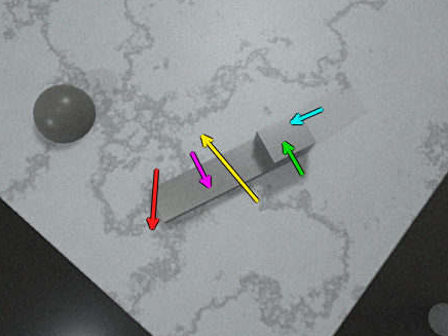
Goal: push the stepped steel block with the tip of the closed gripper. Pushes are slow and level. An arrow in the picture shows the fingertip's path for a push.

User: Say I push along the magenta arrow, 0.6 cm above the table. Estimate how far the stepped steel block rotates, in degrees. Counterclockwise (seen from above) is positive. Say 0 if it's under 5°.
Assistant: 21
